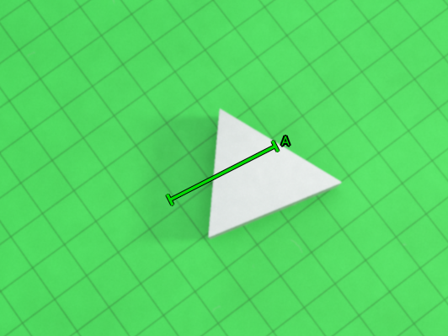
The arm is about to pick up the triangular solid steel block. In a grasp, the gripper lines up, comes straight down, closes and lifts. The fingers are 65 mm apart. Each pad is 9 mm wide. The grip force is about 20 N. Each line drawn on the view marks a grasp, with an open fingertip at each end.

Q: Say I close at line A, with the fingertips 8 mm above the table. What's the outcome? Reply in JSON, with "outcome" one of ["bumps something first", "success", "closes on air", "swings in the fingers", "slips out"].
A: {"outcome": "bumps something first"}
